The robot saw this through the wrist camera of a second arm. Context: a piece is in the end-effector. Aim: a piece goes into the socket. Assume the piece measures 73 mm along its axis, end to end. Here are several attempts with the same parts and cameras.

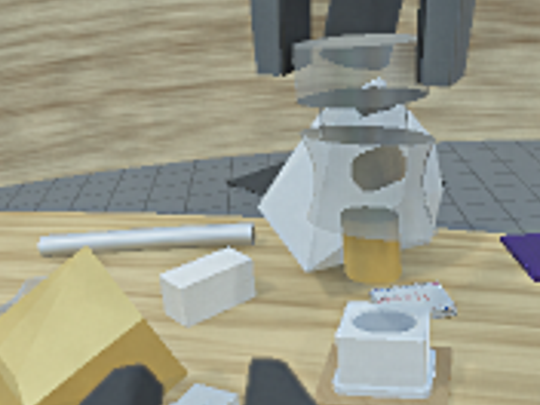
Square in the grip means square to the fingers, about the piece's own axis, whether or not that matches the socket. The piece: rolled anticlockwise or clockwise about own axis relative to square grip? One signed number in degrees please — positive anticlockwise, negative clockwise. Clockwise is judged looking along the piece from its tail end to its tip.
-17

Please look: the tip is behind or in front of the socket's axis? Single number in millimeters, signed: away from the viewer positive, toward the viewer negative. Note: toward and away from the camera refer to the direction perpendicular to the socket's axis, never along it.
2.3
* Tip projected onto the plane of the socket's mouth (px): (374, 316)

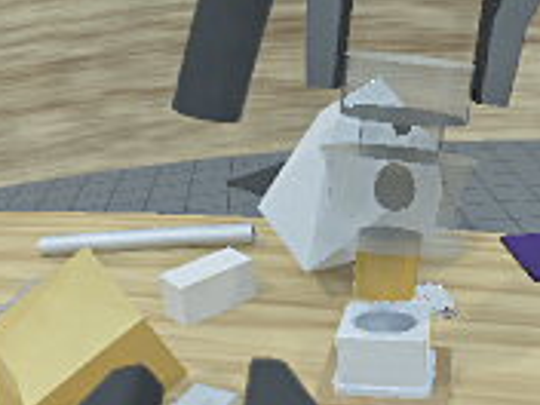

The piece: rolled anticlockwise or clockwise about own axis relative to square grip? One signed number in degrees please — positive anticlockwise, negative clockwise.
0

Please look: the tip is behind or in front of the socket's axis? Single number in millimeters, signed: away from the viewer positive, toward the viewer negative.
-1.9
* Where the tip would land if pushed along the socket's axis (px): (384, 323)

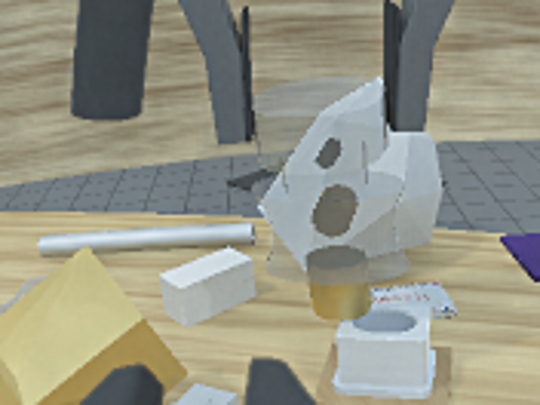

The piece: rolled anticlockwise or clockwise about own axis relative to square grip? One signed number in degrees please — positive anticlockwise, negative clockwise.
-18

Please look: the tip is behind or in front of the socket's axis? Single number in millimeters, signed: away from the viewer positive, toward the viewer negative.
6.5
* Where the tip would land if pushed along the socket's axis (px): (342, 311)

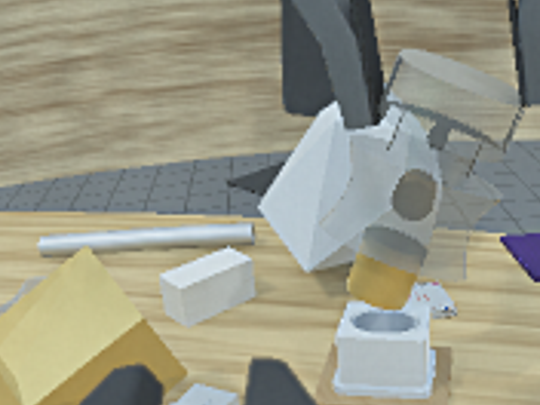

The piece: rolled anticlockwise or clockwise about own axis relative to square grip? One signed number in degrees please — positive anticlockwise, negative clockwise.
0

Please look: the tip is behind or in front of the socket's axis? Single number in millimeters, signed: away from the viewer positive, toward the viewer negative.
-5.2
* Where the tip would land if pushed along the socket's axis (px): (376, 328)

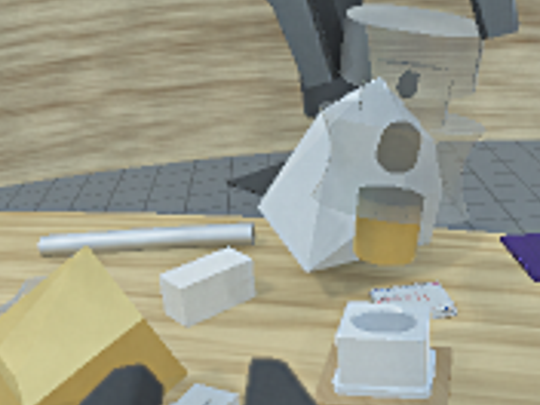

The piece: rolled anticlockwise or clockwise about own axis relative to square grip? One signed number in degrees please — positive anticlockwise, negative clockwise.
3

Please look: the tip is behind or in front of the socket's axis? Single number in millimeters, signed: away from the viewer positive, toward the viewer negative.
0.0
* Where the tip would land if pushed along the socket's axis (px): (384, 320)

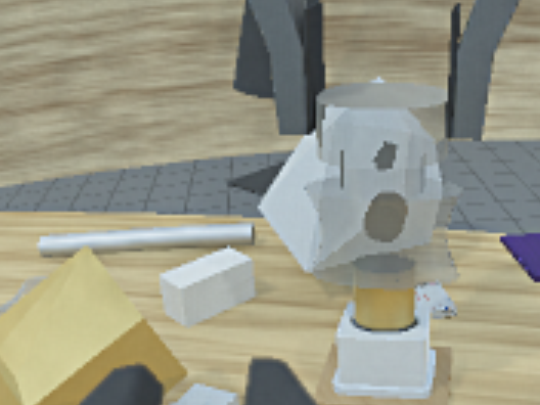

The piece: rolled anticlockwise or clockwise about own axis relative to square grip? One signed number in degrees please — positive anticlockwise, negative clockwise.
0

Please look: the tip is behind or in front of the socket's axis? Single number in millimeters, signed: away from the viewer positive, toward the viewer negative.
0.0
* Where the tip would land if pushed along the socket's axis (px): (384, 320)

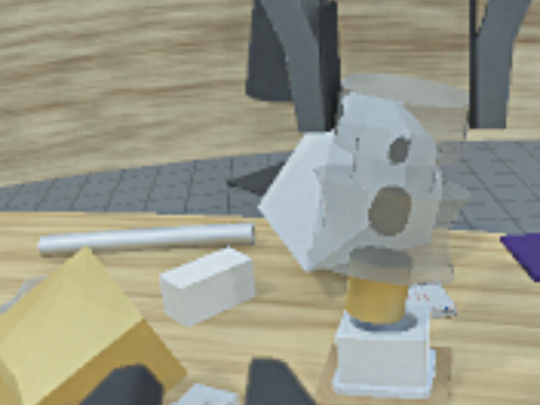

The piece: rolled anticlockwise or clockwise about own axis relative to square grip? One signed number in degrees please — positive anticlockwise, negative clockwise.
0
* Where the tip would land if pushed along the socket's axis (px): (374, 319)
